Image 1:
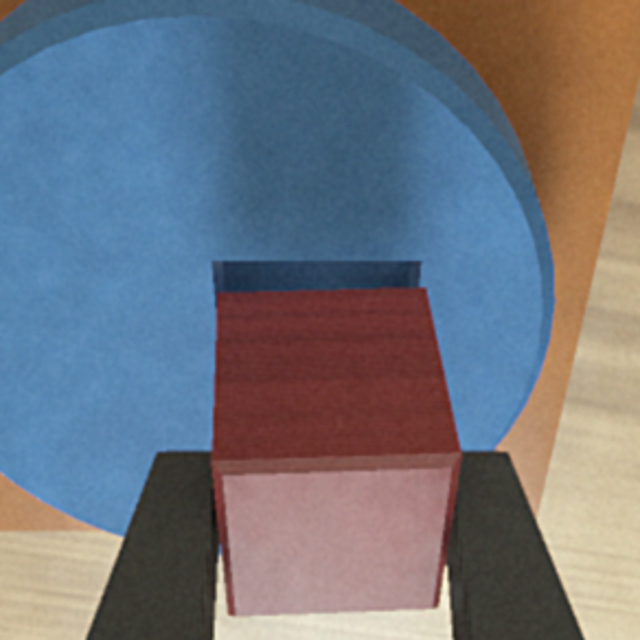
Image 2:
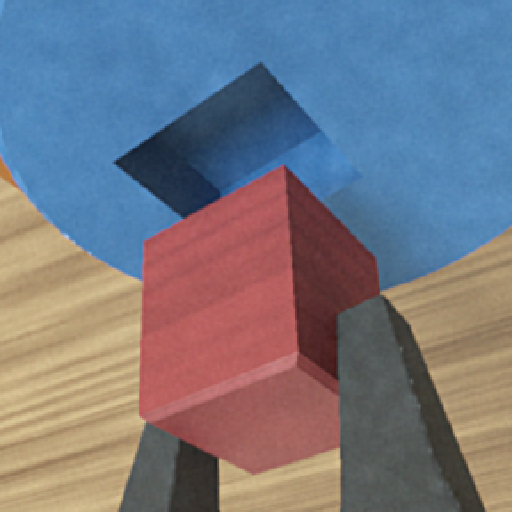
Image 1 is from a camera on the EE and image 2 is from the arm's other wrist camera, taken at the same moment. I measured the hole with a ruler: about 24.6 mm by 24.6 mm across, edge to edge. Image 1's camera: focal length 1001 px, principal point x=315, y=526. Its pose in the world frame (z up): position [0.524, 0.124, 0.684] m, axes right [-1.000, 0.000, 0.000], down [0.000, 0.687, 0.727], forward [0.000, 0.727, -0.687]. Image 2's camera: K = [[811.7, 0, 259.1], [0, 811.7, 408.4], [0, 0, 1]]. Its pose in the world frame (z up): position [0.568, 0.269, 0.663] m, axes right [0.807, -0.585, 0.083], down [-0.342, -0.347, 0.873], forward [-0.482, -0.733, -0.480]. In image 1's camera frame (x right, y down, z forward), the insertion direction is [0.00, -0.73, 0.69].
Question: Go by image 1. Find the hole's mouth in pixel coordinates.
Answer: x=316, y=346
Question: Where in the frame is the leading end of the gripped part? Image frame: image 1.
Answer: x=321, y=368
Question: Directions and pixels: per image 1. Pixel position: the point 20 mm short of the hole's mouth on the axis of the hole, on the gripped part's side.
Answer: x=316, y=454
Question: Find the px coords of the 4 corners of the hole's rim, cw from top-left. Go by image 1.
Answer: x=211, y=260, x=421, y=260, x=407, y=421, x=225, y=421
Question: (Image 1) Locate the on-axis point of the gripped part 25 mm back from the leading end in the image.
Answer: x=334, y=526
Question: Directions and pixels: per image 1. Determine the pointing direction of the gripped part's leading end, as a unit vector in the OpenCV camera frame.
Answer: [-0.05, -0.73, 0.68]
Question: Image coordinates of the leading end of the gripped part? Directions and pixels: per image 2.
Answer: x=262, y=243
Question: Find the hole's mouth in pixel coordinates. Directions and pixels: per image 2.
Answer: x=241, y=169
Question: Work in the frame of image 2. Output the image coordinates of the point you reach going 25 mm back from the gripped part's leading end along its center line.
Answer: x=270, y=406
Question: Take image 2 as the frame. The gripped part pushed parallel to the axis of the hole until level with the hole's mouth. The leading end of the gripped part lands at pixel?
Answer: x=256, y=189
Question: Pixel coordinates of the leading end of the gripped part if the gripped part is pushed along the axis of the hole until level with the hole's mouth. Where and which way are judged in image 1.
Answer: x=320, y=317
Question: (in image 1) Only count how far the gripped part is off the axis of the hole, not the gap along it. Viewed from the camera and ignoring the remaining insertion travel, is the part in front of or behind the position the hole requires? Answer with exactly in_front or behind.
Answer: in_front
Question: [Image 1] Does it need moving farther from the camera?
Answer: Yes.
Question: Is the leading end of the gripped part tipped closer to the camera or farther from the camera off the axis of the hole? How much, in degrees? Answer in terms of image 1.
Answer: closer, 1°
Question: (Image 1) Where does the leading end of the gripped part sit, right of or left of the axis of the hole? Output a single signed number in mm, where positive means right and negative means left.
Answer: 0.6
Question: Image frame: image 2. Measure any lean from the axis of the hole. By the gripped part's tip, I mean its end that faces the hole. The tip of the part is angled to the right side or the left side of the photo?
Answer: It is angled to the right side.
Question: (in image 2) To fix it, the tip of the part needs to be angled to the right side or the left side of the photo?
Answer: It needs to be angled to the left side.
